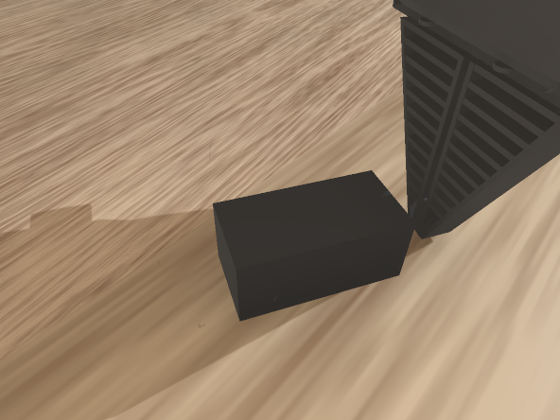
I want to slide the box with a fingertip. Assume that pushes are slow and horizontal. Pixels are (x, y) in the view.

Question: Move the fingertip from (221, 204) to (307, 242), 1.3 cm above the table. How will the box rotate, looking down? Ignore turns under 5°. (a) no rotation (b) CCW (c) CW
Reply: b
